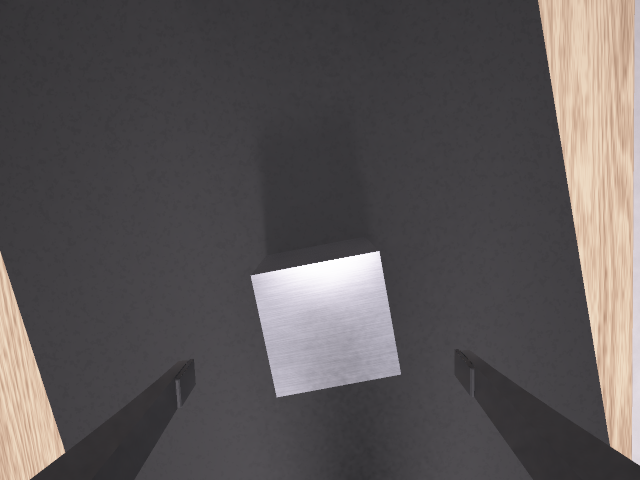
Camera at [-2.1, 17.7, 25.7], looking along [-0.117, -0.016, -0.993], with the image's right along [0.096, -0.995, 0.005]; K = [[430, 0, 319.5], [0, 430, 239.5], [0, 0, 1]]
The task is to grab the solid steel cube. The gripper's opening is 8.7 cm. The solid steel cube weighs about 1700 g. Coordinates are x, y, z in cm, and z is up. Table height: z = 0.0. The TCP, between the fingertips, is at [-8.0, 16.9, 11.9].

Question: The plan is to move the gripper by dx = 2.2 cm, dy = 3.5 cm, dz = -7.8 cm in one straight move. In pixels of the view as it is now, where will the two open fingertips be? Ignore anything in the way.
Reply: [171, 259] and [342, 252]

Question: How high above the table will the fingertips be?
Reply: 4.1 cm

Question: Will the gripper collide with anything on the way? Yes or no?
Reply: Yes

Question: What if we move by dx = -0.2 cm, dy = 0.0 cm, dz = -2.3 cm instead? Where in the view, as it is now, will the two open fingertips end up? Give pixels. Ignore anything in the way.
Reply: [211, 350] and [434, 342]

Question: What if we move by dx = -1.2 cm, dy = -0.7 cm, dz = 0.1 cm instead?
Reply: [213, 409] and [470, 399]

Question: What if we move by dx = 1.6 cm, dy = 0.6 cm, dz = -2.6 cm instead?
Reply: [202, 302] and [423, 294]

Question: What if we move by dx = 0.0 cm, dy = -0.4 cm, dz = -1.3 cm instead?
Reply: [217, 357] and [454, 348]

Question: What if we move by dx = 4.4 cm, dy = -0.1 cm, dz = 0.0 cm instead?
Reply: [206, 242] and [474, 232]

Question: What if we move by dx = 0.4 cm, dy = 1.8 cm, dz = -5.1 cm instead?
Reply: [187, 311] and [380, 304]

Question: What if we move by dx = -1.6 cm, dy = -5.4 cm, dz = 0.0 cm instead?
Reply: [350, 429] and [604, 420]
